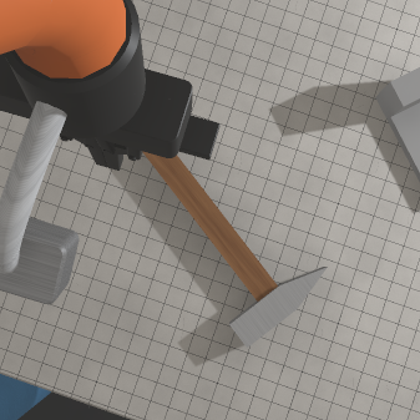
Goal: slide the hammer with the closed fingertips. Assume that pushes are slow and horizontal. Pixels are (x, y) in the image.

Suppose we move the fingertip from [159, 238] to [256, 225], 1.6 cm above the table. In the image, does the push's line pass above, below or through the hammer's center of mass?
Above it

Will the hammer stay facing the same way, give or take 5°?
No.
